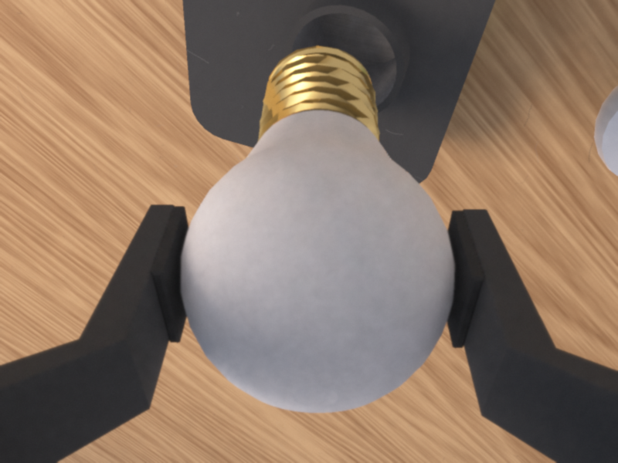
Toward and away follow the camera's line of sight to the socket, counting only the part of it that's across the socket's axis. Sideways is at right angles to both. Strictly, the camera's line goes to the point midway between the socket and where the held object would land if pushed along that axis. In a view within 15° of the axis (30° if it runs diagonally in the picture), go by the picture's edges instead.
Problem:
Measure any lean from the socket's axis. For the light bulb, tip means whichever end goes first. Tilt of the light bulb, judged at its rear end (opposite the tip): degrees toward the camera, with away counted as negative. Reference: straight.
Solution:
6.5°
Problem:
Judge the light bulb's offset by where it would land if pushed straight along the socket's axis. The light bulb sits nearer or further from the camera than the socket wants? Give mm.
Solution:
Further, 3.1 mm.
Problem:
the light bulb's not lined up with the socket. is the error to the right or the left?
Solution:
to the left
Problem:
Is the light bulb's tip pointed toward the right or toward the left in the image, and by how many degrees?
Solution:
Toward the left, 14.4°
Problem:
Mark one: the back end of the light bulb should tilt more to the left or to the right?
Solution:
left
